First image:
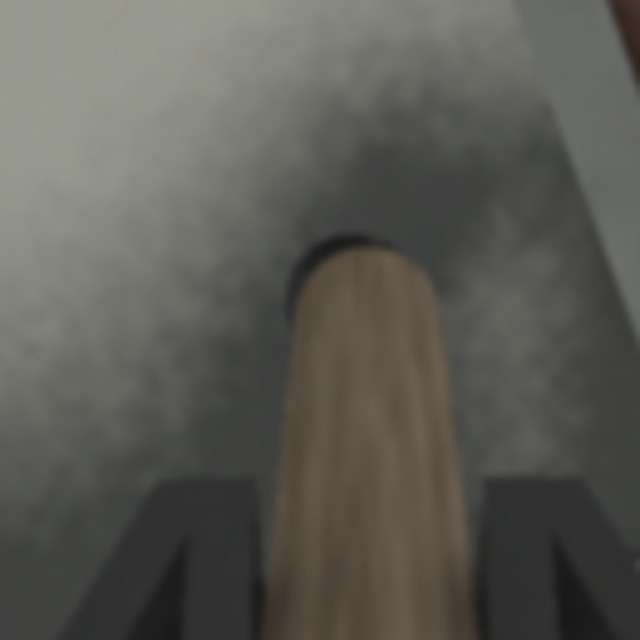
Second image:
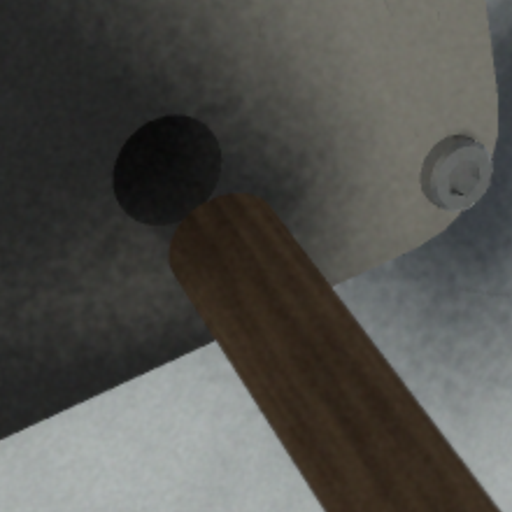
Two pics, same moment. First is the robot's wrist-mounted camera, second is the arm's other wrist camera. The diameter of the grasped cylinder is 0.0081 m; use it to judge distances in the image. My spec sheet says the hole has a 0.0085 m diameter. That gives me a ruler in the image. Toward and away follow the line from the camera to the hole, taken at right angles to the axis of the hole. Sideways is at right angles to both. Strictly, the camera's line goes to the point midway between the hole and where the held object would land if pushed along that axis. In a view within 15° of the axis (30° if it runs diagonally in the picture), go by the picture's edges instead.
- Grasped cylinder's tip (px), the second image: [224, 242]

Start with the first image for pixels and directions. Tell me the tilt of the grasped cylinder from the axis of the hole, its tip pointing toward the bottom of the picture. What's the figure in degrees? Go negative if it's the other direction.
-1
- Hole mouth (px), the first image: [354, 305]
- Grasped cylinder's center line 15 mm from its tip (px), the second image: [315, 373]
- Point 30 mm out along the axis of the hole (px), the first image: [206, 454]
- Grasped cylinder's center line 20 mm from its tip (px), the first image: [369, 433]
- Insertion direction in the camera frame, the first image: [0.23, -0.41, 0.88]
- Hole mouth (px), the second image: [168, 170]
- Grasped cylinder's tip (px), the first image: [368, 320]

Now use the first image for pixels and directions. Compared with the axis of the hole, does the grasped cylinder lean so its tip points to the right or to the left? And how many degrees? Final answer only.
13 degrees left

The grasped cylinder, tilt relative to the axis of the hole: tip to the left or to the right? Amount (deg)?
13 degrees left
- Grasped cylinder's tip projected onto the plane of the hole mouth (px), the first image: [398, 288]
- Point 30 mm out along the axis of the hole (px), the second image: [388, 330]
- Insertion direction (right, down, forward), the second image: [-0.61, -0.26, 0.75]

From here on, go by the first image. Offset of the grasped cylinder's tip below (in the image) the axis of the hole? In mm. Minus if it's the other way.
-1.1

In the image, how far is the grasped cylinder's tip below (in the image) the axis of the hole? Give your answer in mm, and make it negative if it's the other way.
-1.1
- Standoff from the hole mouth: 7.8 mm
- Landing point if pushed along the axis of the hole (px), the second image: [175, 205]

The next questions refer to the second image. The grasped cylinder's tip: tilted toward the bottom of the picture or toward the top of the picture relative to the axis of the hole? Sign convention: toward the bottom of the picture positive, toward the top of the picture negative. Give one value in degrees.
-12

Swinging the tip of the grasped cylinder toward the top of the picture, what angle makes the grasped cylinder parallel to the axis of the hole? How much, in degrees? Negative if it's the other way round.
-12
